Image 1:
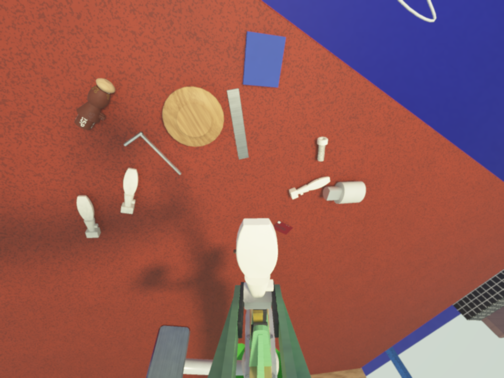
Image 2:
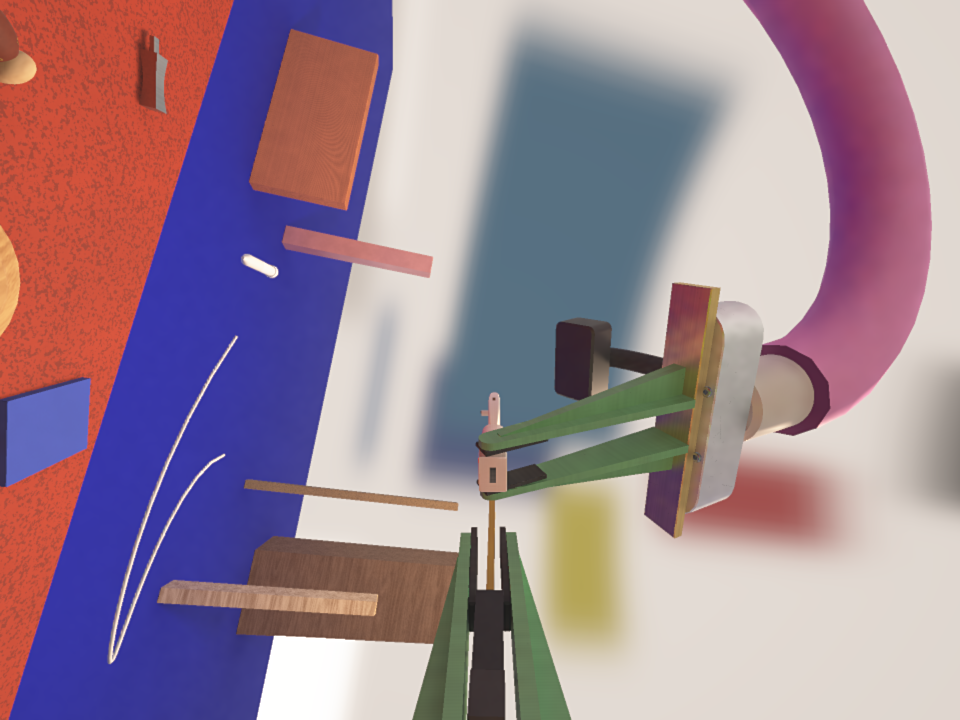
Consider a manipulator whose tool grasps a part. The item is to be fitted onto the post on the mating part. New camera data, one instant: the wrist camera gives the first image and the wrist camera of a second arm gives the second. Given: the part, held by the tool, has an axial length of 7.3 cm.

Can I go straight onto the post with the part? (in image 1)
Yes. It's lined up and straight, so guide it straight on.

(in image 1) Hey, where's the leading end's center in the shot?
[257, 299]

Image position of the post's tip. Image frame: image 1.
[257, 311]

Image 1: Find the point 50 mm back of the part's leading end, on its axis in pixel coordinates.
[256, 254]

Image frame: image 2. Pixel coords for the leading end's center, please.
[492, 475]

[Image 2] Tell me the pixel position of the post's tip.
[492, 508]

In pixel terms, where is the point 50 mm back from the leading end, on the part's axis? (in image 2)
[494, 418]

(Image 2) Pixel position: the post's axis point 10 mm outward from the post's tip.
[492, 490]

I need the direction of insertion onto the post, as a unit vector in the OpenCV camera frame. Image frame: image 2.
[-0.03, 0.32, -0.95]

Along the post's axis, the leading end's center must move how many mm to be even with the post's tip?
20.1 mm

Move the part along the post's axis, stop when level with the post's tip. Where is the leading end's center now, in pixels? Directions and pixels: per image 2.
[491, 508]

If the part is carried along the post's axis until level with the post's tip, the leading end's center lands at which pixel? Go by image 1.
[257, 311]
